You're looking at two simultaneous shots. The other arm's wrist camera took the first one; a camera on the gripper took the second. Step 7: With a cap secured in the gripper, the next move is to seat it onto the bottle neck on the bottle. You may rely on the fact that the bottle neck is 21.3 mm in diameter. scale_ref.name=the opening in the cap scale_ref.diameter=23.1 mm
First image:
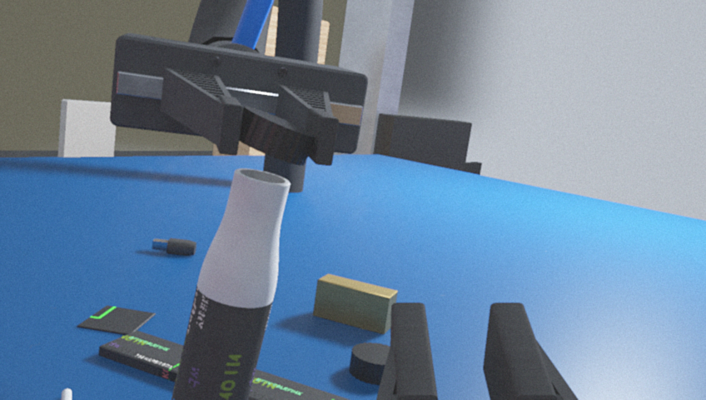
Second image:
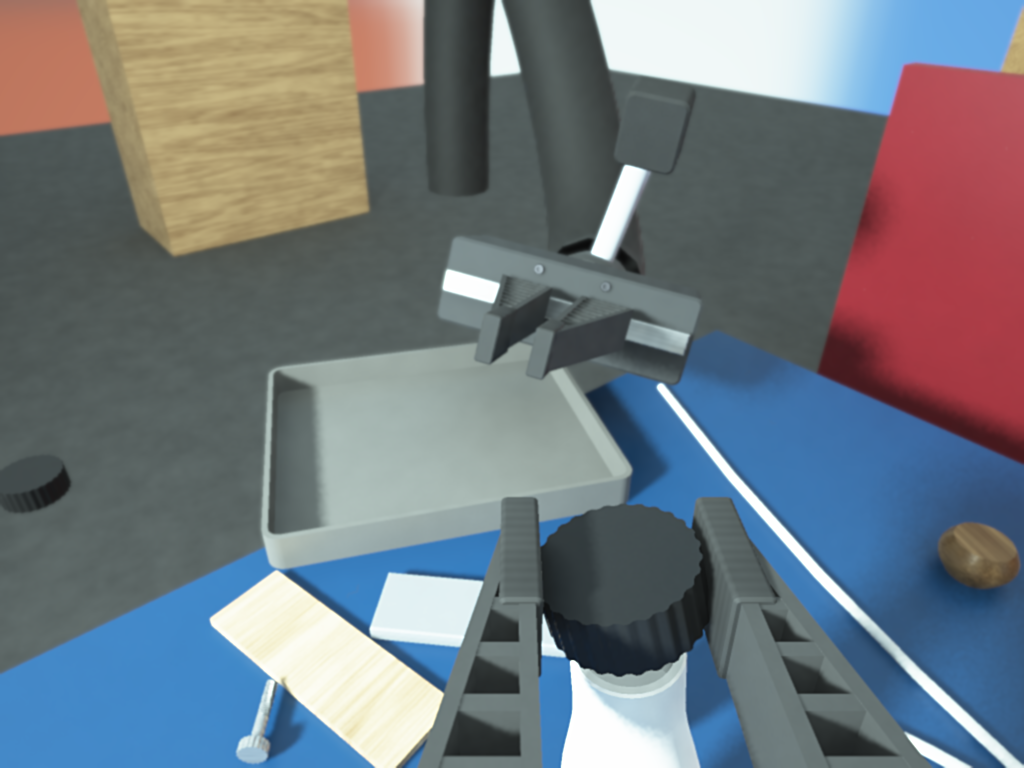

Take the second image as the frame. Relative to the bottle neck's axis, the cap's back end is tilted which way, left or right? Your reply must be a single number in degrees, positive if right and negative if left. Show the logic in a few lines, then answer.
Leading end at [626, 607]
10 mm back along its center line: [616, 565]
If it were straight, that would be at [625, 564]
The difference has a component of 9.4 px left
At about 5.93 px/mm, that's 9.4 / 5.93 = 1.6 mm
Its back end leans asin(1.6 / 10) = 9° that way, so its leading end points right
Final answer: -9
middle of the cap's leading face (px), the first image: [268, 149]
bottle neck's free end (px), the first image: [262, 176]
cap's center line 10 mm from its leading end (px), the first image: [279, 125]
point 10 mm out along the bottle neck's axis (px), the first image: [268, 150]
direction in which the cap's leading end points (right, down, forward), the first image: [-0.40, 0.90, 0.14]
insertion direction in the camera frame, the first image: [-0.26, 0.95, 0.19]
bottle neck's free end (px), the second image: [627, 646]
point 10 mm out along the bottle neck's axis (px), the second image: [626, 607]
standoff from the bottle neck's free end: 10.3 mm
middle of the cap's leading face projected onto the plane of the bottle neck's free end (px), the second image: [627, 647]
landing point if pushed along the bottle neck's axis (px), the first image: [262, 176]
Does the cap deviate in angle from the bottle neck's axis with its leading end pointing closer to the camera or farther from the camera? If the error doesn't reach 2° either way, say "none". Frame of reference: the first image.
none
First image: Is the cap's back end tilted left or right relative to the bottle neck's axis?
right
